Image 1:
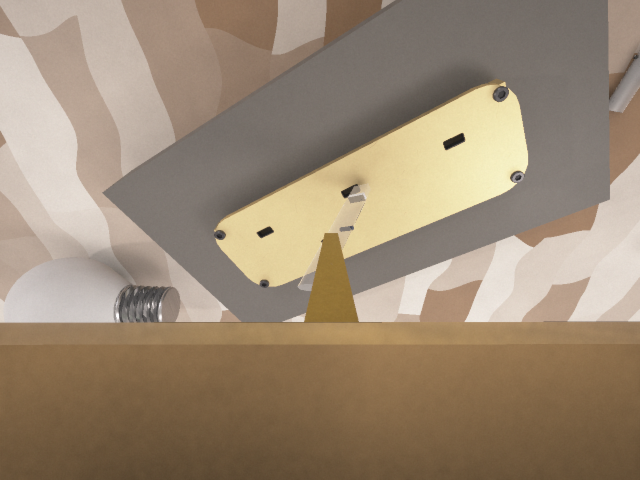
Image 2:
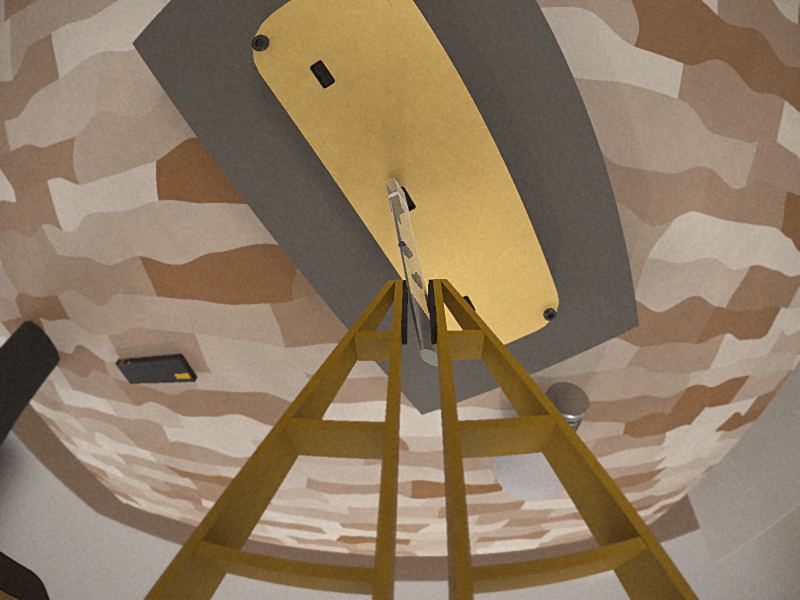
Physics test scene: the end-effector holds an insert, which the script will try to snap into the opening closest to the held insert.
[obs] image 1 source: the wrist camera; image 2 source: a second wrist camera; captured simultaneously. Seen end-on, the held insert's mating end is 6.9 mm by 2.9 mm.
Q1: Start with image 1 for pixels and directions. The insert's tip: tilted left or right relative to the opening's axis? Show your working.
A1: Tip at (362, 187)
50 mm back along its center line: (316, 276)
If it were straight, that would be at (377, 265)
The difference has a component of 63.0 px left
At about 3.36 px/mm, that's 63.0 / 3.36 = 18.8 mm
Its tail end leans asin(18.8 / 50) = 22° that way, so its tip points right
Final answer: right
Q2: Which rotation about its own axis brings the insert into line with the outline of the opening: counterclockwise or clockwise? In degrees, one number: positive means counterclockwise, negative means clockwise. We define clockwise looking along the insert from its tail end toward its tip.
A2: +3
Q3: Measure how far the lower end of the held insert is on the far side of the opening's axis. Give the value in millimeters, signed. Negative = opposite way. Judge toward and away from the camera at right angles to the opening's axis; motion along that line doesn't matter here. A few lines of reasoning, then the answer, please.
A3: Image 1: tip at (362, 187), opening at (350, 191)
Image 2: tip at (394, 186), opening at (404, 199)
Let g be the gap along the axis, d the offset away from image 1's camera, and s the offset to the right in image 1
s ≈ 5.1 mm
In image 1 it looks -0.9 mm out along the axis: 0.45 g + 0.89 d - 0.04 s = -0.9
In image 2 it looks -2.8 mm across the axis (right is positive): 0.97 d - 0.24 s = -2.8
Solving: g = 1.7 mm, d = -1.6 mm
Final answer: -1.6
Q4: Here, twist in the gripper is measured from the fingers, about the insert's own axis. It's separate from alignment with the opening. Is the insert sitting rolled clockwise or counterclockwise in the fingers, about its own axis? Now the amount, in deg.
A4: 23° counterclockwise
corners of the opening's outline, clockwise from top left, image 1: (341, 191), (356, 184), (360, 190), (344, 198)
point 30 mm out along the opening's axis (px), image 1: (355, 230)
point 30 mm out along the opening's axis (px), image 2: (402, 242)
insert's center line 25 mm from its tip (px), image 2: (408, 248)
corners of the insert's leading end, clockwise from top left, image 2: (385, 181), (394, 176), (404, 192), (395, 196)
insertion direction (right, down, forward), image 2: [0.03, -0.57, 0.82]
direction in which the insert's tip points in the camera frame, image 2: [-0.13, -0.81, 0.56]
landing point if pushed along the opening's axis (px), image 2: (395, 185)
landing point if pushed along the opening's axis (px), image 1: (362, 185)
